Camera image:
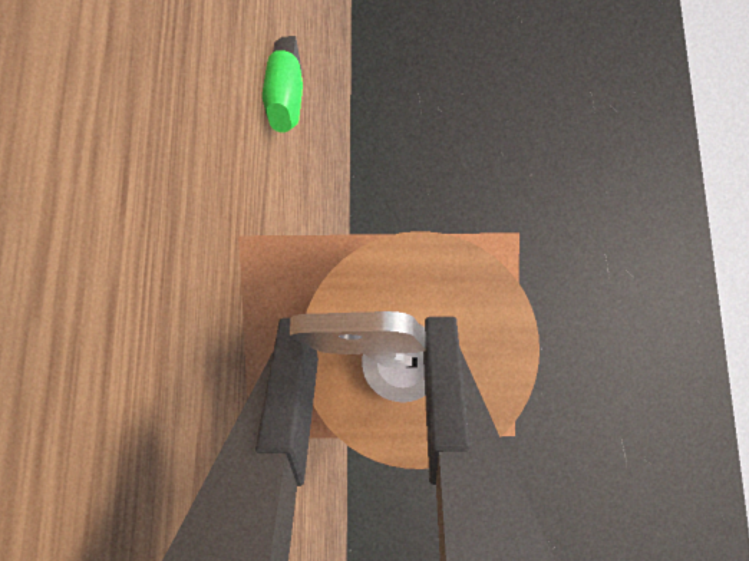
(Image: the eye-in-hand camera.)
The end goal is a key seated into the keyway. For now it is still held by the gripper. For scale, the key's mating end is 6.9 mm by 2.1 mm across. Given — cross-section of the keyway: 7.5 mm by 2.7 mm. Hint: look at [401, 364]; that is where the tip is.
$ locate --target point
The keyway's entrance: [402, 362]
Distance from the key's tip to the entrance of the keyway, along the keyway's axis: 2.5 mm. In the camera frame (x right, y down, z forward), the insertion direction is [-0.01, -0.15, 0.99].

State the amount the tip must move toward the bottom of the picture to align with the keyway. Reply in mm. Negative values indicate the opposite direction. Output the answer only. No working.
-0.1
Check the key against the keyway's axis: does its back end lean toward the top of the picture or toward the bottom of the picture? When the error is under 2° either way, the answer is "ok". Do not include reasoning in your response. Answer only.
up
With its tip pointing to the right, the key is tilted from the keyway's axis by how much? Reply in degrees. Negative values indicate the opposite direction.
12
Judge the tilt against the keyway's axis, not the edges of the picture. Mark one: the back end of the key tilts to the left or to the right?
left
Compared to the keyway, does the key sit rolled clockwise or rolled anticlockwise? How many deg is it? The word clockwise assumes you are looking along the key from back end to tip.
0°
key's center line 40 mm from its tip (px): [355, 331]
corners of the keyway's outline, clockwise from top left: [387, 357], [417, 356], [417, 367], [388, 368]
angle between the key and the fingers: 61°
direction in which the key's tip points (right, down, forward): [0.20, 0.15, 0.97]
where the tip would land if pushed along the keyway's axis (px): [401, 363]
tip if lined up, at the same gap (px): [403, 364]
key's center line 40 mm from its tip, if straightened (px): [403, 400]
